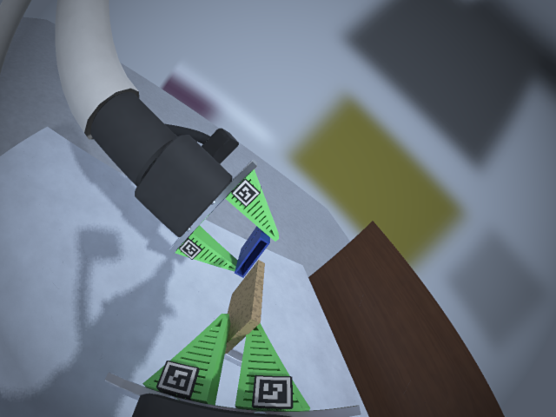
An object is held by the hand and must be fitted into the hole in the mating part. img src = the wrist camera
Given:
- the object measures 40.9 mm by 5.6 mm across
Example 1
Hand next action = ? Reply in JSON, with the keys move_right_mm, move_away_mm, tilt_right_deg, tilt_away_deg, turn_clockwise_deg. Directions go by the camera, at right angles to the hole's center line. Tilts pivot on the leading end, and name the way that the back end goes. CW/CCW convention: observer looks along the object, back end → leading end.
{"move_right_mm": 0.0, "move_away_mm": 0.0, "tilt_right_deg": 0, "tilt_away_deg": 0, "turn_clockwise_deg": 0}

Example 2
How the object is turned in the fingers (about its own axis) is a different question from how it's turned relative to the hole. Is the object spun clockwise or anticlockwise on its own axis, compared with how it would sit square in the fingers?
clockwise
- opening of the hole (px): (251, 259)
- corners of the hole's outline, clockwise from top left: (260, 239), (267, 243), (242, 275), (236, 272)
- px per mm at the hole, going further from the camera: 0.9
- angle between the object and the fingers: 2°
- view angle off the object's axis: 39°
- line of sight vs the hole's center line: 33°
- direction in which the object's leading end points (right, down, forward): [0.00, -0.32, 0.95]
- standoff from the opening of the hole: 29.4 mm
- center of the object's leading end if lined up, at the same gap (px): (247, 279)
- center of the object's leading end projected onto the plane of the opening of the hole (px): (251, 259)
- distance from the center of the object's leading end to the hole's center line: 0.0 mm
